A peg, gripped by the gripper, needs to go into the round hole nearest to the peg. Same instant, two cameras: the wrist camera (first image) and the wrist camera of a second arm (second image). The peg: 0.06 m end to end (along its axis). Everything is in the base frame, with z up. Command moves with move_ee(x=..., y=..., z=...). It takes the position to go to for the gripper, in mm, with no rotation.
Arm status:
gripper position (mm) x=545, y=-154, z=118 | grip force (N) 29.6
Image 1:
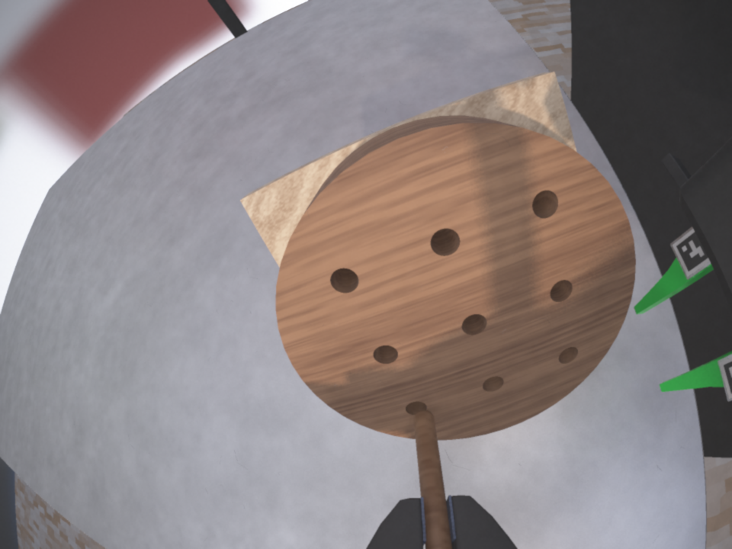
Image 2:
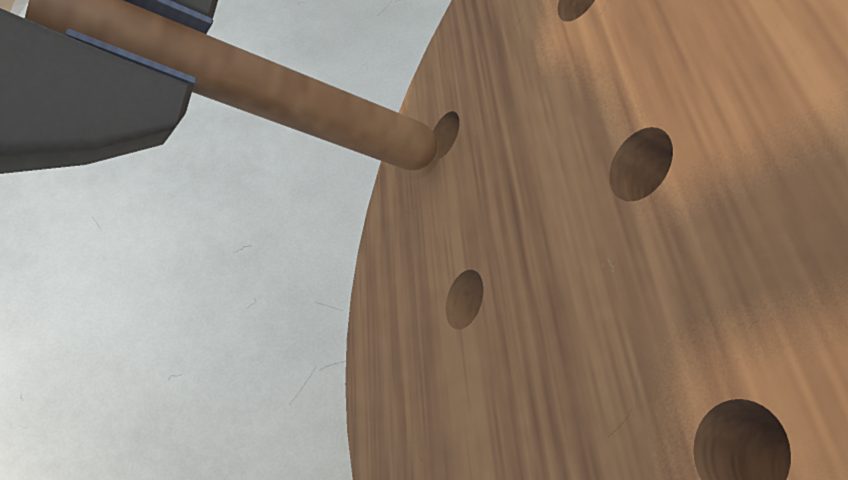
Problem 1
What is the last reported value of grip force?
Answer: 29.6 N
